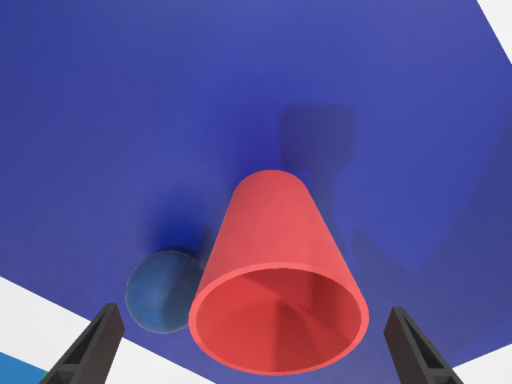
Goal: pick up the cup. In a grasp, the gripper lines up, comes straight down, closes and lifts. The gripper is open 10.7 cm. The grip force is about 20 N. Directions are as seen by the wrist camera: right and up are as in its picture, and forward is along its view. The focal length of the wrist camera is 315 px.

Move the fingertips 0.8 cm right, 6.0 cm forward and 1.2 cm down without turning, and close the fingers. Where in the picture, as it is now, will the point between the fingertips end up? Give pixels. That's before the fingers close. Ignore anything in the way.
(268, 297)

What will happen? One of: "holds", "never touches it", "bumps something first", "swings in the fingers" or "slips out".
holds
